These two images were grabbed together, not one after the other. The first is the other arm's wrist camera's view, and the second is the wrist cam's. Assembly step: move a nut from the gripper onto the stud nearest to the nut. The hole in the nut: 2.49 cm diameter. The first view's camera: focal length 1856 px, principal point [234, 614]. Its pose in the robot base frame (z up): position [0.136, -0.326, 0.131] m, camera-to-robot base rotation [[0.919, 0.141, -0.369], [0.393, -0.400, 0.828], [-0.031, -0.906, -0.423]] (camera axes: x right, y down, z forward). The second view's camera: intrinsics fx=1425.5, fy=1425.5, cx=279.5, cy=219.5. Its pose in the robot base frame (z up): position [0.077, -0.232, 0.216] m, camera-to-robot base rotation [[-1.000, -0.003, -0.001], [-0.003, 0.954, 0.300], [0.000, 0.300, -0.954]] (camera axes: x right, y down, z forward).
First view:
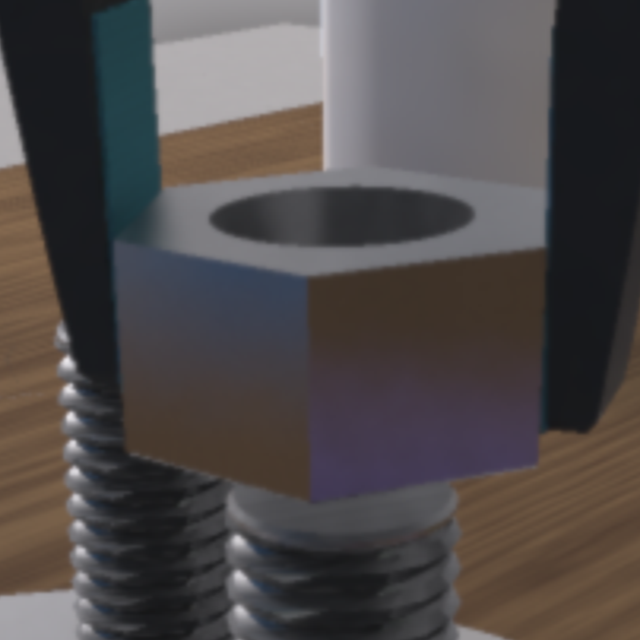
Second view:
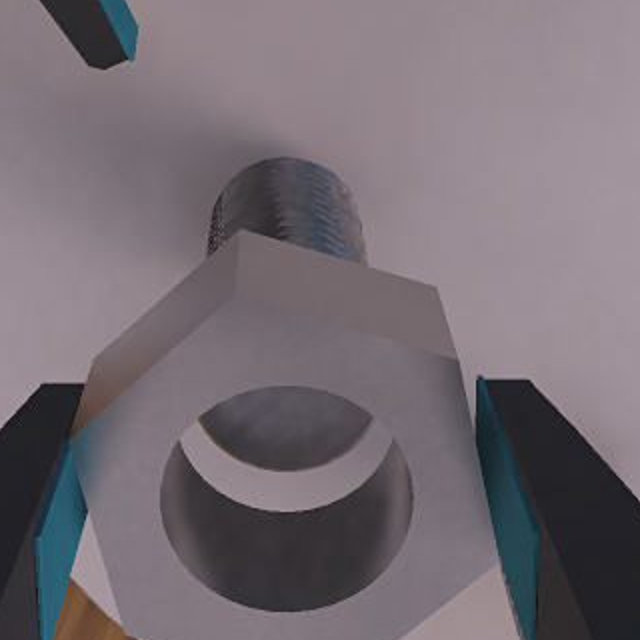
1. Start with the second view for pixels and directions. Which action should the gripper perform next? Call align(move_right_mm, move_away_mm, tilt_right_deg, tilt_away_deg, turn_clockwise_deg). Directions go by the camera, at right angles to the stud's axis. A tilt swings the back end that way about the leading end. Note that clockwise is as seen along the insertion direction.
align(0.2, 0.1, 0, 0, 0)
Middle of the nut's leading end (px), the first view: [342, 422]
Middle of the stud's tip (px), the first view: [342, 492]
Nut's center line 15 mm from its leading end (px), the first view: [342, 271]
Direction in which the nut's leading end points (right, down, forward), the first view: [0.03, 0.91, 0.42]
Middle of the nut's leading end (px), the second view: [285, 412]
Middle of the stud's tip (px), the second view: [287, 385]
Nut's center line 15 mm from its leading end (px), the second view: [286, 476]
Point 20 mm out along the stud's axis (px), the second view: [288, 465]
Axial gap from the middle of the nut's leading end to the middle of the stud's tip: 7.4 mm
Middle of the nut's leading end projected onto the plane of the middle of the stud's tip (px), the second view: [285, 385]
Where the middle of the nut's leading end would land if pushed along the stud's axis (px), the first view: [343, 492]
